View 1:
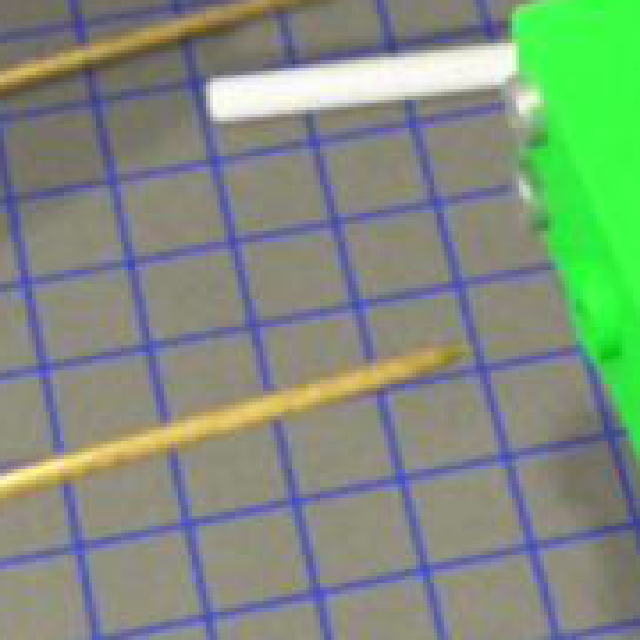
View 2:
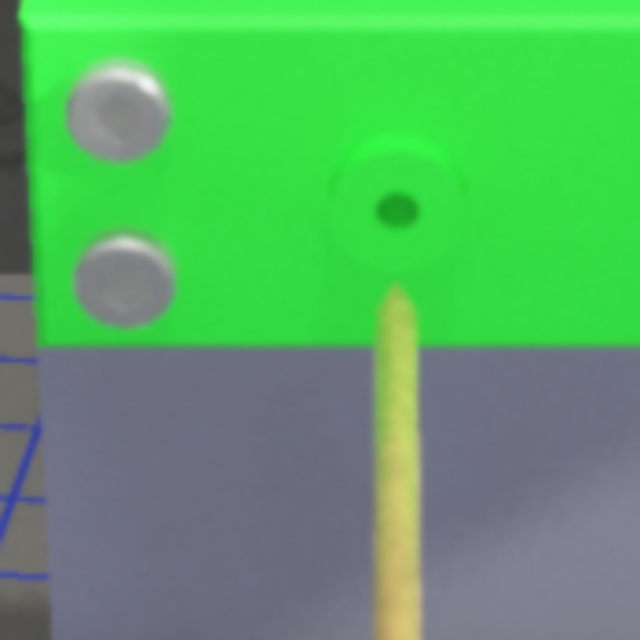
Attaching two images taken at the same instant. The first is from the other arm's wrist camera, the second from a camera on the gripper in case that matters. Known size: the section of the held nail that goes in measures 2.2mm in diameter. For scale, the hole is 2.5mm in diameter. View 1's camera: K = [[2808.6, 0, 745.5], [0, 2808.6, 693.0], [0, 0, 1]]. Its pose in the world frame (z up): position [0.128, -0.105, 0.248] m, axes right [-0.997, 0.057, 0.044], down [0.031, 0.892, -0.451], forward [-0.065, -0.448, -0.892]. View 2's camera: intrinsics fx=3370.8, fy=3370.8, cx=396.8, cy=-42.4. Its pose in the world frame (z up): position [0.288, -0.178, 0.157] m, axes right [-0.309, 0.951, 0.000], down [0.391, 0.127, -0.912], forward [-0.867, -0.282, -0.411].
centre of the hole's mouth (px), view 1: [581, 315]
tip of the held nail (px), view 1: [474, 345]
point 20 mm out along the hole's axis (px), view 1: [336, 388]
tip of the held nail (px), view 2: [396, 286]
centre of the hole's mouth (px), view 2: [397, 211]
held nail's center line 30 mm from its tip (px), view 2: [396, 603]
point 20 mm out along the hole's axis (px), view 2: [397, 395]
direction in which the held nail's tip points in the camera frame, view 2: [0.00, -0.41, 0.91]
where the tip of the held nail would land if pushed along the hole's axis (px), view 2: [396, 210]
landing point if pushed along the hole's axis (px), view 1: [581, 314]
